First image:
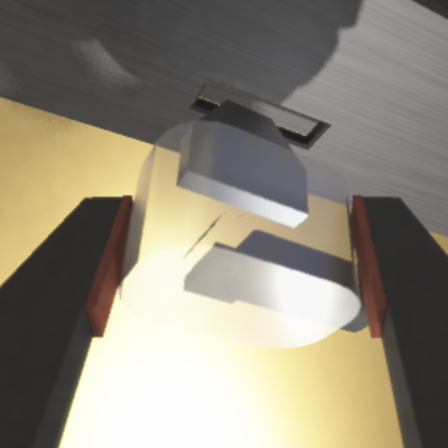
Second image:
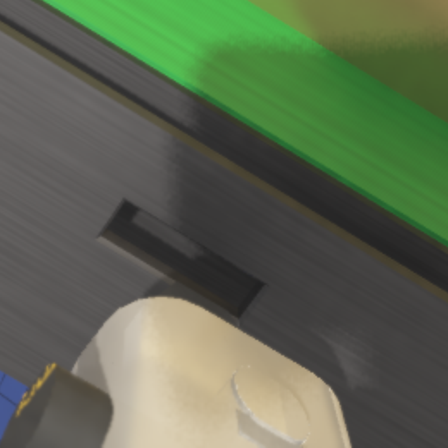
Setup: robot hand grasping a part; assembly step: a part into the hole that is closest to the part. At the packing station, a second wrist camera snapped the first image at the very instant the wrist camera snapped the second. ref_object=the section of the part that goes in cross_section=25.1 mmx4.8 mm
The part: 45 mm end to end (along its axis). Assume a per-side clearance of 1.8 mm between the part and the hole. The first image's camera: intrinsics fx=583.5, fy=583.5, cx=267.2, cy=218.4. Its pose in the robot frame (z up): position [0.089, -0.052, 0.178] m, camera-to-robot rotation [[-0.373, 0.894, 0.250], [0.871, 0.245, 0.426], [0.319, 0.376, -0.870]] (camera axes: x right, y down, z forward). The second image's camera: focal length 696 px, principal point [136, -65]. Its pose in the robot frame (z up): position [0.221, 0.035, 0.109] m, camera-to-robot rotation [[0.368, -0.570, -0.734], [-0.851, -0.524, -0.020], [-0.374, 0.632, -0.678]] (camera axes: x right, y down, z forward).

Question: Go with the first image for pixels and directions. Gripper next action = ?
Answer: Tilt the part's tail end 2° right and 3° away from the camera, pivoting on its leading end. Shift the part 3.1 mm right and 4.7 mm away from the camera. Then guide it straight in.

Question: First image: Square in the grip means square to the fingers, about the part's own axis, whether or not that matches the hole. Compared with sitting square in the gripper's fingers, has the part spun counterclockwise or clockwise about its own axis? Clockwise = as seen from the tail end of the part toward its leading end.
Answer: Clockwise
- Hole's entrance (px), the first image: [262, 116]
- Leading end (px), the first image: [247, 112]
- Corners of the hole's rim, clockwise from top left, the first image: [210, 81], [327, 125], [307, 147], [193, 107]
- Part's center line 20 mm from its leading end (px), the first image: [245, 186]
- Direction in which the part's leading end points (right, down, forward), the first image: [0.00, -0.81, 0.59]
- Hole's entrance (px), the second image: [182, 262]
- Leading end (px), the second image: [199, 300]
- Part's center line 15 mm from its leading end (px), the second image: [203, 373]
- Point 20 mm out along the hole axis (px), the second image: [179, 349]
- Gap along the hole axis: 3.0 mm
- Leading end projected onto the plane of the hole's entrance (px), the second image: [199, 288]
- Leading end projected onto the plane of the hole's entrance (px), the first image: [246, 101]

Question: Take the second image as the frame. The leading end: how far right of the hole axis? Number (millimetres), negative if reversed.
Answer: +3.0

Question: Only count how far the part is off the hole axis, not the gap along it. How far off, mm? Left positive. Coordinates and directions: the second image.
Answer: -3.0 mm
